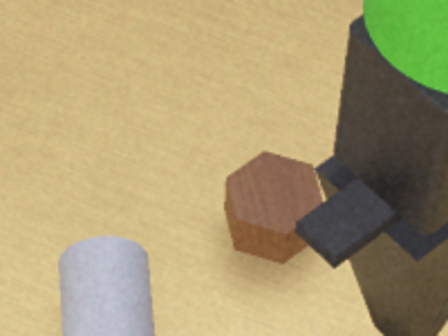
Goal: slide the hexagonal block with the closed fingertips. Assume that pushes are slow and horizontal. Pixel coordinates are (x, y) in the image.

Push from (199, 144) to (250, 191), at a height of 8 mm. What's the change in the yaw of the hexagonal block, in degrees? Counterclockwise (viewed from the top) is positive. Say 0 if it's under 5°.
0
